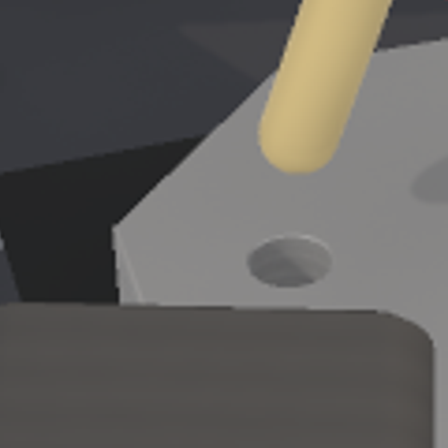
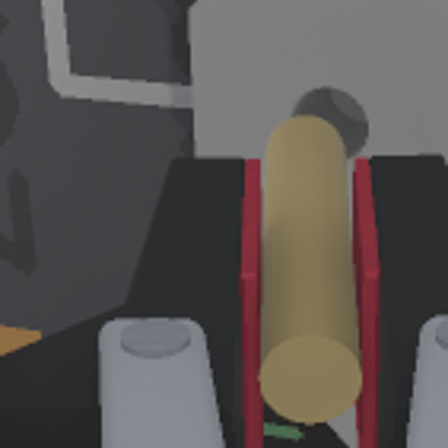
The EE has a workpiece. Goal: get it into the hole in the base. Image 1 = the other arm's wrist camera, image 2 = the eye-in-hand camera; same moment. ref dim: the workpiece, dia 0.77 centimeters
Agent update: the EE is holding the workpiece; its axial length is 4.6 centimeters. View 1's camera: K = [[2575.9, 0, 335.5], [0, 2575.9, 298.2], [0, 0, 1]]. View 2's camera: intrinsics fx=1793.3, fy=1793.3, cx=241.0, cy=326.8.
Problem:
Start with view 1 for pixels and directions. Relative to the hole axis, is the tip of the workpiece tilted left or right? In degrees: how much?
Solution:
19° left
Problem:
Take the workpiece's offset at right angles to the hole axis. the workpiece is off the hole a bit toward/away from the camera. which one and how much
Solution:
away, 2.3 mm
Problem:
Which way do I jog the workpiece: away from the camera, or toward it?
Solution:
toward
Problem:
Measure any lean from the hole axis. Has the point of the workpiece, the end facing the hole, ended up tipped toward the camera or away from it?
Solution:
Toward the camera
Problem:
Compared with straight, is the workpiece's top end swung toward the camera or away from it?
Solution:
The top end is swung away from the camera.
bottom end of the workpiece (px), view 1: (287, 166)
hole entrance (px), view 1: (290, 260)
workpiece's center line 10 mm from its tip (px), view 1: (318, 78)
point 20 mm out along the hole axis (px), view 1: (282, 87)
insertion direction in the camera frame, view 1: [0.02, 0.79, 0.62]
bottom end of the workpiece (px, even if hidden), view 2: (304, 140)
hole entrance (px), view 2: (330, 125)
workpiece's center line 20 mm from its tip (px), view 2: (306, 229)
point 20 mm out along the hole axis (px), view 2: (261, 203)
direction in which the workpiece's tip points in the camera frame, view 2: [0.02, -0.48, 0.88]
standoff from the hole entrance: 9.4 mm
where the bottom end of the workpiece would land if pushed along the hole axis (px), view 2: (335, 106)
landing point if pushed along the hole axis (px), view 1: (290, 246)
